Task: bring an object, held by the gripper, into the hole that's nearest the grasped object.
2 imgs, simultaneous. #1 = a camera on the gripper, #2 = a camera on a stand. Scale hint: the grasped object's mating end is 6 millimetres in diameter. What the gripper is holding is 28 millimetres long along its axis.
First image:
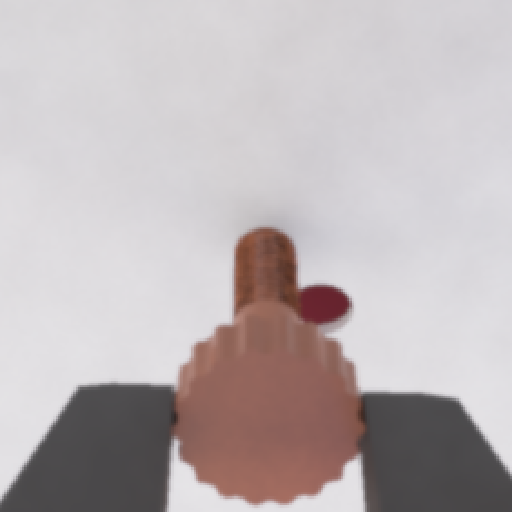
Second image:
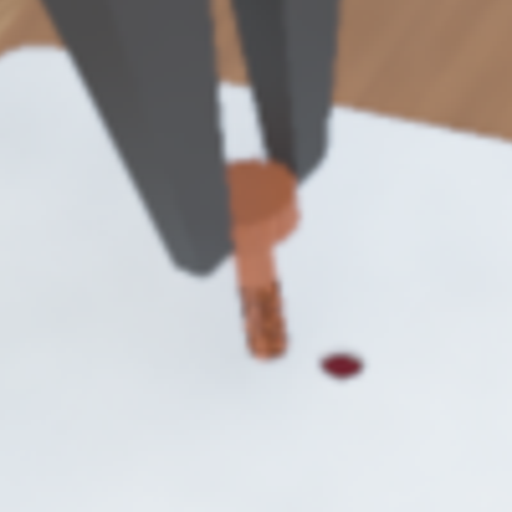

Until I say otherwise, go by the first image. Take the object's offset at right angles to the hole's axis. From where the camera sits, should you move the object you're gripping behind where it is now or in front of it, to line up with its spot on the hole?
Behind

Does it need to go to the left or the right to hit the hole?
right

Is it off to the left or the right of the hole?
left

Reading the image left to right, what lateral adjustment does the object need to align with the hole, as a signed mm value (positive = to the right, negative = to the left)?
+5 mm

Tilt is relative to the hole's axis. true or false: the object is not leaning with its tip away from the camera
false

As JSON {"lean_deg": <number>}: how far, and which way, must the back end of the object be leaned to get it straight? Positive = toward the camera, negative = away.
{"lean_deg": -10}
